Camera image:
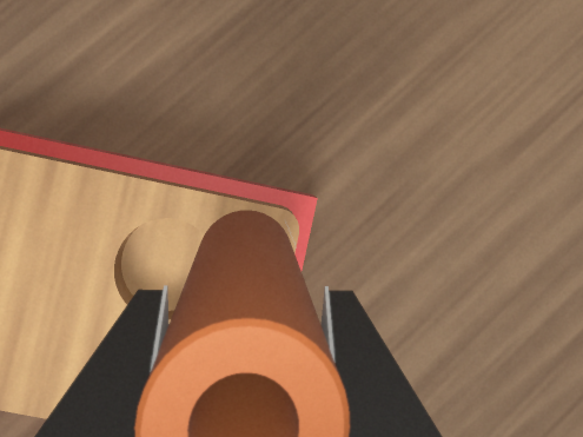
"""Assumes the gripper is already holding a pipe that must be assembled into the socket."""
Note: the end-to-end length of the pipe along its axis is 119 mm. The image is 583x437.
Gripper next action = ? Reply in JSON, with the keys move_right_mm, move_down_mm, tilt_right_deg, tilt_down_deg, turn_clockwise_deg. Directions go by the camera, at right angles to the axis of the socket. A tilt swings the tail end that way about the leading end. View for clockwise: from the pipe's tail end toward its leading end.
{"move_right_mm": -22.1, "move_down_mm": 4.4, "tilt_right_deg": 0, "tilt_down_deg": -2, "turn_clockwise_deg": 0}
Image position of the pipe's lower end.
[245, 257]
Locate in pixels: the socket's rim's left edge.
[114, 269]
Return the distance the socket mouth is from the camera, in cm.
23.3 cm
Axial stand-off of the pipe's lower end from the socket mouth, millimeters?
Can't tell exactly from nearly end-on: roughly 9 to 33 mm. A side view would help.
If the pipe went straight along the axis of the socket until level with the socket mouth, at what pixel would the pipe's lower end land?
[245, 251]
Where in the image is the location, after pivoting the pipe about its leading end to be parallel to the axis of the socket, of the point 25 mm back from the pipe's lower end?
[244, 272]
